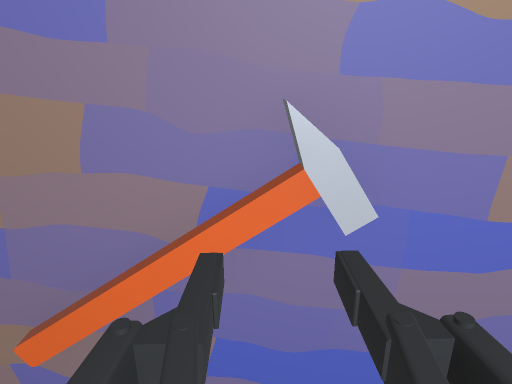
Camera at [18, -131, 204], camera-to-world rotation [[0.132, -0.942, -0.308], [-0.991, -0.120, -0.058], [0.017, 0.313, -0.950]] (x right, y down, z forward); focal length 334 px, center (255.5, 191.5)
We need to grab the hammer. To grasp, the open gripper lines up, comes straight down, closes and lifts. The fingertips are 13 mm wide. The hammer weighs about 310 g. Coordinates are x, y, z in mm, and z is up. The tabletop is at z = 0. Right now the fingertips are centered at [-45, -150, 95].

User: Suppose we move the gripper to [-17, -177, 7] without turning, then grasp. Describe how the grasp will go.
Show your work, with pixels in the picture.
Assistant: Open fingertips: [284, 154] and [352, 154]
Their height above the table: 7 mm
Way in: clear.
The fingers overlap it by 15 mm from their tips.
Width at the pads: 29 mm
Once gripped, the pads press on it about 5° from head-on.
Weight: about 310 g
Center of mass: [301, 190], 23 mm horizontally from the middle of where it's gripped
The pads can hold that.
Answer: It's held firmly, and lifts cleanly.
